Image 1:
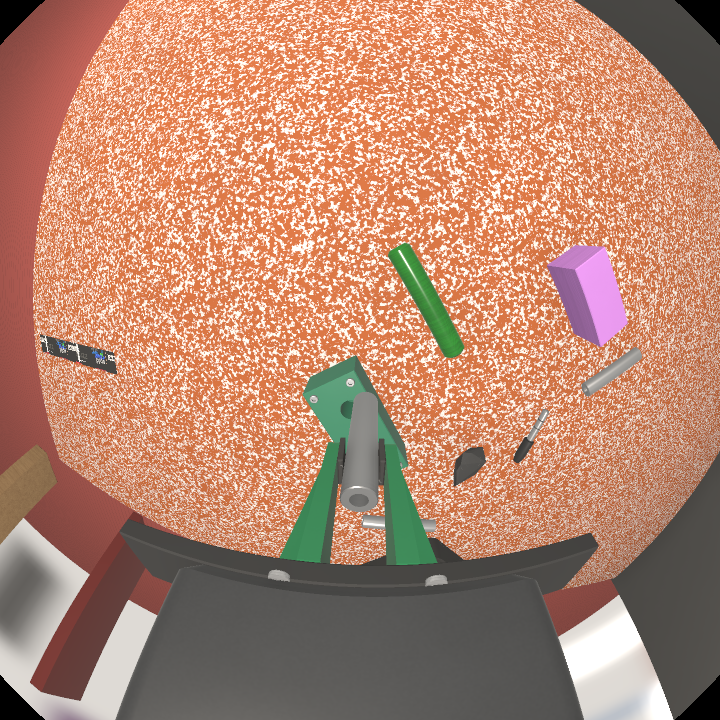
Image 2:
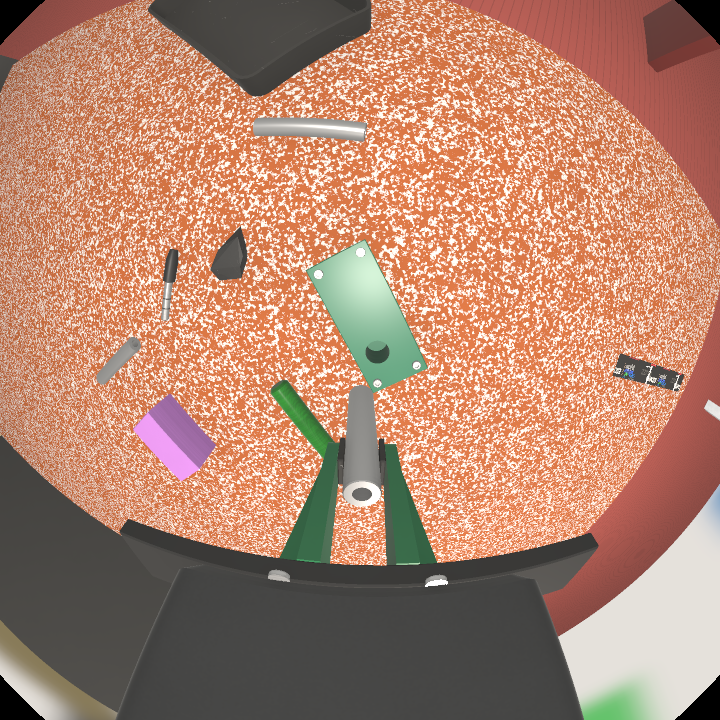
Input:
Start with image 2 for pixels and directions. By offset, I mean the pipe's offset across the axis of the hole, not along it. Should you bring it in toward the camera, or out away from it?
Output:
In toward the camera
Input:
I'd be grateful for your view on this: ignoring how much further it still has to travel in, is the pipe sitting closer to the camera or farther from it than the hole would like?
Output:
farther
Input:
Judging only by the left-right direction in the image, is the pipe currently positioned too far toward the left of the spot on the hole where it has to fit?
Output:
Yes
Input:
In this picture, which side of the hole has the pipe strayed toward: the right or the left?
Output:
It has strayed toward the left.
